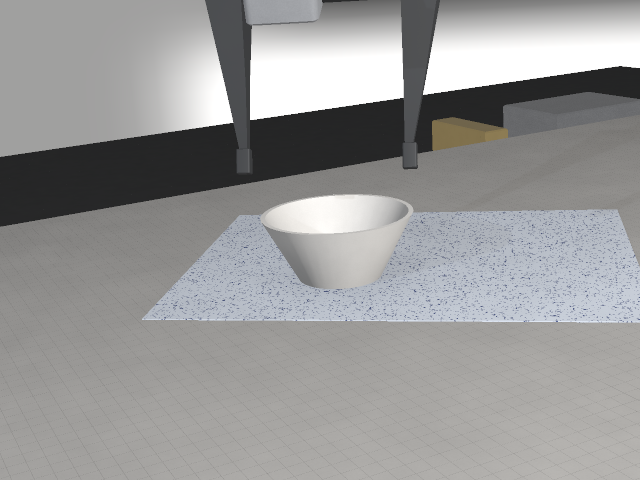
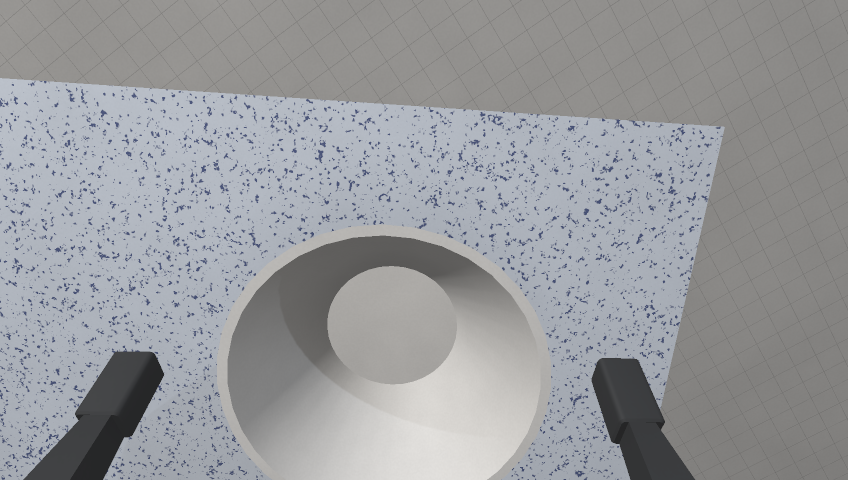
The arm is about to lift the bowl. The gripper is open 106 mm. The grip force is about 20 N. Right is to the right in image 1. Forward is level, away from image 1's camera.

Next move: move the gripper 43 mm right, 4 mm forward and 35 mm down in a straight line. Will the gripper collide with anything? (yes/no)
no
